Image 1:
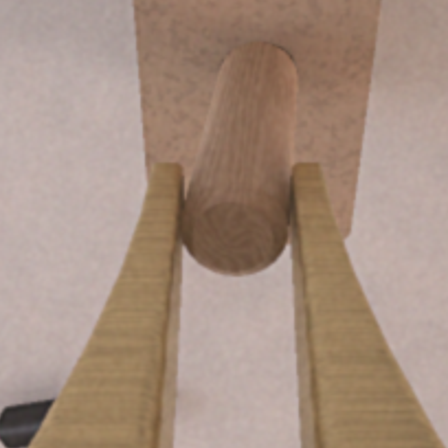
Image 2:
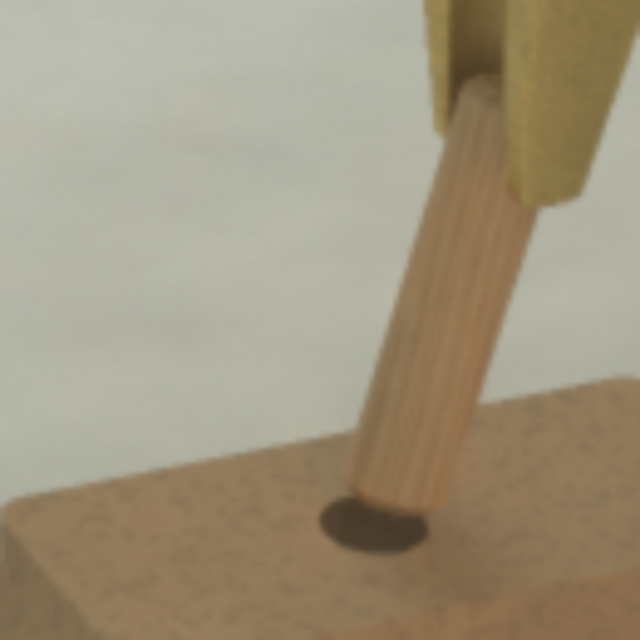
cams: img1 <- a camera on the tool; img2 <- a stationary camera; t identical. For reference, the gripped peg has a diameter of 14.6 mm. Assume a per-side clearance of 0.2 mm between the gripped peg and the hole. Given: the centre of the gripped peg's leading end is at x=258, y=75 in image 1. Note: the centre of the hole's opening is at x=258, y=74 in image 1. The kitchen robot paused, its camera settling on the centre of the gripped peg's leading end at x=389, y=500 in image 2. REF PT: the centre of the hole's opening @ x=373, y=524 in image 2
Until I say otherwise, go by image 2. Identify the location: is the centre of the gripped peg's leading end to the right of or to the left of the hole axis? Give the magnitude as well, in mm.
1.8 mm right
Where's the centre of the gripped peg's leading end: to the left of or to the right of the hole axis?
Right
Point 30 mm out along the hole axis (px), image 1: x=261, y=179
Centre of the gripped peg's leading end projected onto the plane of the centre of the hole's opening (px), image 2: x=387, y=521
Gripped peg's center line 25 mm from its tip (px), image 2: x=443, y=331
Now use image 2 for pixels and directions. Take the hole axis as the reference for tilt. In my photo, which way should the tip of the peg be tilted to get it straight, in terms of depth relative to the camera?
Away from the camera
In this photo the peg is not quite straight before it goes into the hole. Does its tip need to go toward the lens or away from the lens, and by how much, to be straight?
Away from the lens, 12°
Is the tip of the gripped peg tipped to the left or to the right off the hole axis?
Left
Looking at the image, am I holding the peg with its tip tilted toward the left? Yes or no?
Yes
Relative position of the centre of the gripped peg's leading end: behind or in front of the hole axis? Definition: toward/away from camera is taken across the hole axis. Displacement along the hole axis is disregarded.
Behind
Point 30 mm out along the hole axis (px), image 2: x=396, y=332
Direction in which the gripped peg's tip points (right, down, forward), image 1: [0.08, -0.46, 0.88]
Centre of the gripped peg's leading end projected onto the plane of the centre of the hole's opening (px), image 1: x=258, y=65
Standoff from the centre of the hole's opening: 3.4 mm
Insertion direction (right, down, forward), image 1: [0.00, -0.68, 0.73]
